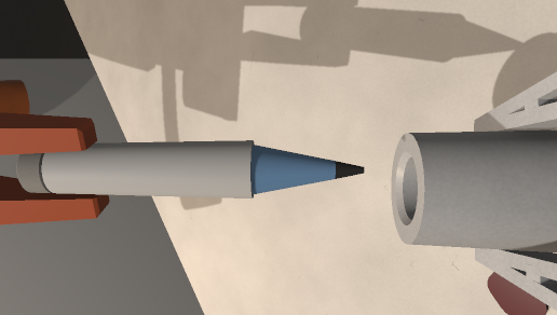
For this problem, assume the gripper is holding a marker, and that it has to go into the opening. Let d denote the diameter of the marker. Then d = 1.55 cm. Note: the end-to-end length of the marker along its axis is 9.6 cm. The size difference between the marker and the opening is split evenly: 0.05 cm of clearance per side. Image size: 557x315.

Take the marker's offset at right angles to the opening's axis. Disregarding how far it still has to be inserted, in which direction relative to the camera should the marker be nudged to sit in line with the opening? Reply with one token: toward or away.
away
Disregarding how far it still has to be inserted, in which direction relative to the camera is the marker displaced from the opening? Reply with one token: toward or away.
toward
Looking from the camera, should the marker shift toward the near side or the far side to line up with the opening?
Far side
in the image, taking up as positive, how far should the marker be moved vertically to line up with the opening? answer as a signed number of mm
-4.5 mm
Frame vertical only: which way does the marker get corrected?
Toward the bottom
